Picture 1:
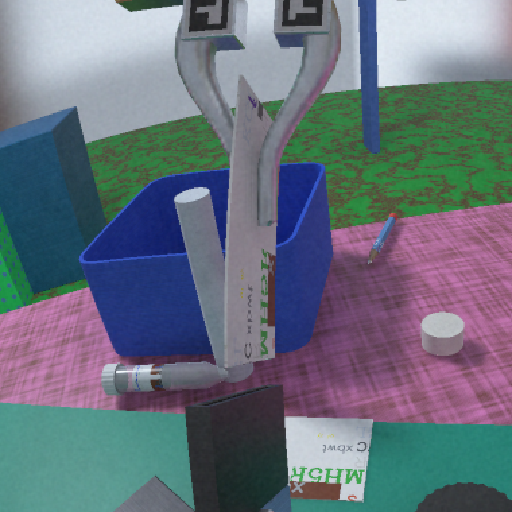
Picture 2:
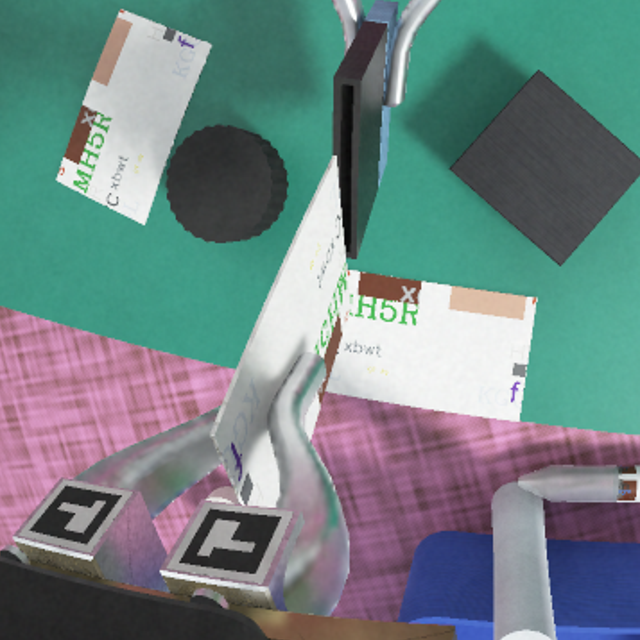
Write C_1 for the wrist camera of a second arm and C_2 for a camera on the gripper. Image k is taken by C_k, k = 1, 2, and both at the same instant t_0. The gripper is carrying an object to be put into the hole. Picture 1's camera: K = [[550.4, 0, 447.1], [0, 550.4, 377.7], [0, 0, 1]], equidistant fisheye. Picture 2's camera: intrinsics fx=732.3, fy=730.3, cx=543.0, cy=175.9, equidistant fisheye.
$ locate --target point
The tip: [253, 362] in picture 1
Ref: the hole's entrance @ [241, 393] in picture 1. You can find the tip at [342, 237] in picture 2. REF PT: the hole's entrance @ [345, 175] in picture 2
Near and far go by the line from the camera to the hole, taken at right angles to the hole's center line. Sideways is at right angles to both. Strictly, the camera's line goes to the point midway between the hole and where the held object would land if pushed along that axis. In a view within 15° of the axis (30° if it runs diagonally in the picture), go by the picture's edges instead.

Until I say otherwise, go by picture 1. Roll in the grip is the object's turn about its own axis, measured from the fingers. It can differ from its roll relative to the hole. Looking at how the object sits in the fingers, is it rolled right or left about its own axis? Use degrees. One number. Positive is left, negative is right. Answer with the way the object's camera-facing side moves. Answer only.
8.2

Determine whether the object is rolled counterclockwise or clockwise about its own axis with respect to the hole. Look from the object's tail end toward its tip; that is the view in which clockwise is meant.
counterclockwise

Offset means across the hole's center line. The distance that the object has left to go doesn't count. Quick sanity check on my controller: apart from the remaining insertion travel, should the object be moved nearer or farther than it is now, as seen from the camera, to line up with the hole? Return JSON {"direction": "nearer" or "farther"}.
{"direction": "nearer"}

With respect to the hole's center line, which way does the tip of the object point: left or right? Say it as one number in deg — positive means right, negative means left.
-1.5

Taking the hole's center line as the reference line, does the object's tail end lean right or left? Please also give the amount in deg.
right, 1.5 degrees

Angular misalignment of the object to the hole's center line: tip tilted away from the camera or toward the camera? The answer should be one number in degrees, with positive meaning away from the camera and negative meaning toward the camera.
1.0

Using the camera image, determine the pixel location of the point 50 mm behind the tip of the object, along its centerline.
[255, 208]

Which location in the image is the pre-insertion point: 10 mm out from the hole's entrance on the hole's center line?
[239, 360]

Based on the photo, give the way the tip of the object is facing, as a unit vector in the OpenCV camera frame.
[-0.01, 1.00, 0.08]

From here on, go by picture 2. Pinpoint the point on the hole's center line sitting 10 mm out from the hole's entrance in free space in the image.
[336, 198]

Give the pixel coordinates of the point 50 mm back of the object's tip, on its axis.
[290, 376]

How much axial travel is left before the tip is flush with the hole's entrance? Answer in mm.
8.7 mm

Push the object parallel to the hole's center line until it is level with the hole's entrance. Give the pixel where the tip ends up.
[349, 217]

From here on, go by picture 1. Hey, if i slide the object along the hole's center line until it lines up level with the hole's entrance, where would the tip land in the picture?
[254, 389]
